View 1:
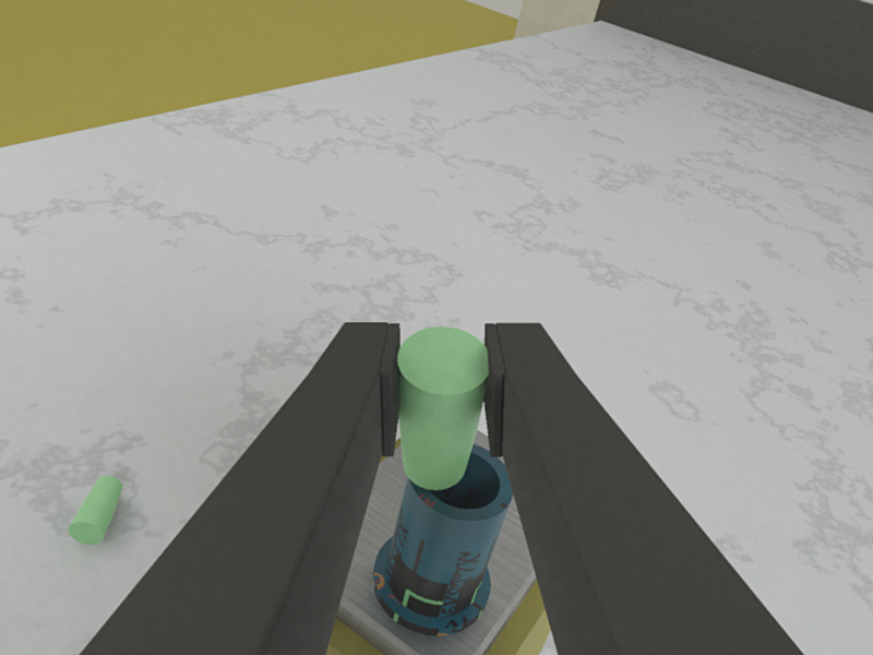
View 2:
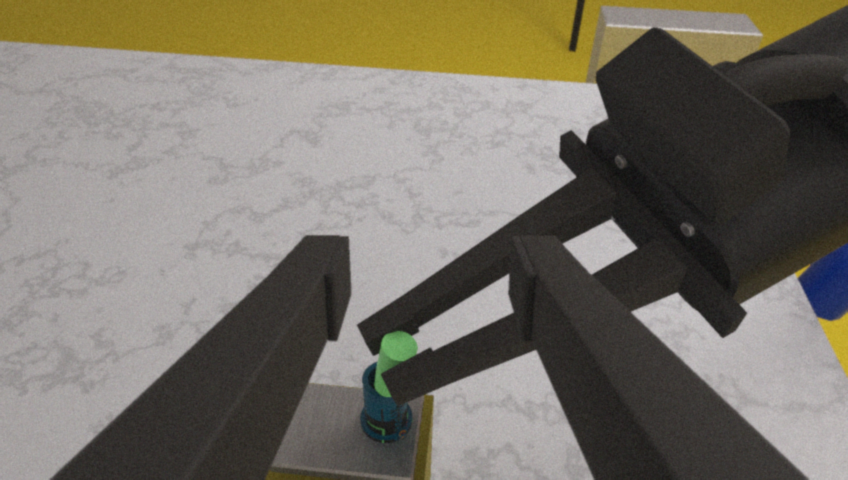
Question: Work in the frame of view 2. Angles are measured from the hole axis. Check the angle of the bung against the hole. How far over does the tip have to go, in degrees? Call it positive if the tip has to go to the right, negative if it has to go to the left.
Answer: +11.2°
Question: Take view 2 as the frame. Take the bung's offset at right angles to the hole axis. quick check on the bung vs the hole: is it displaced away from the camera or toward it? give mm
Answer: toward the camera, 5 mm
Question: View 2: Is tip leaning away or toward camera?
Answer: away
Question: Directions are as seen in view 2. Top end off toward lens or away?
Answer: toward
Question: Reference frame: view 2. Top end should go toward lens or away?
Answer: away
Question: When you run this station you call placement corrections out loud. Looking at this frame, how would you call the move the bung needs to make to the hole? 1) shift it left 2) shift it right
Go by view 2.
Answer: 1
